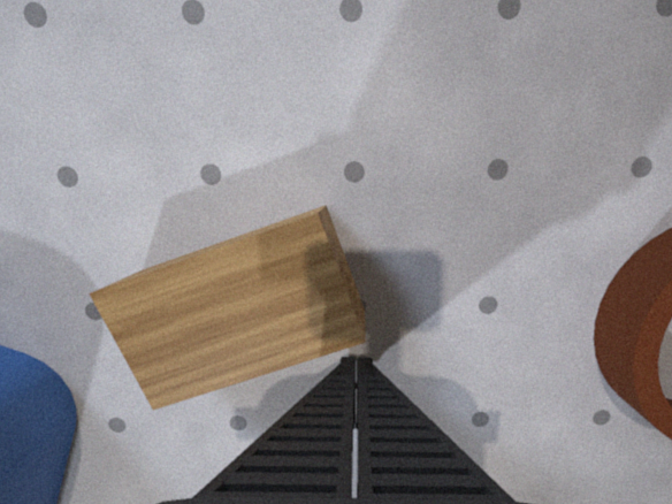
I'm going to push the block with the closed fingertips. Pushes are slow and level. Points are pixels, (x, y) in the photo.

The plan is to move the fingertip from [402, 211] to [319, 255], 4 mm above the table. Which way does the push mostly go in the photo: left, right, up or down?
left

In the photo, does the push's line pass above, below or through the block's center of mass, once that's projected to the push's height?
Through it

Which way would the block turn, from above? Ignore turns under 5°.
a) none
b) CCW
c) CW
a
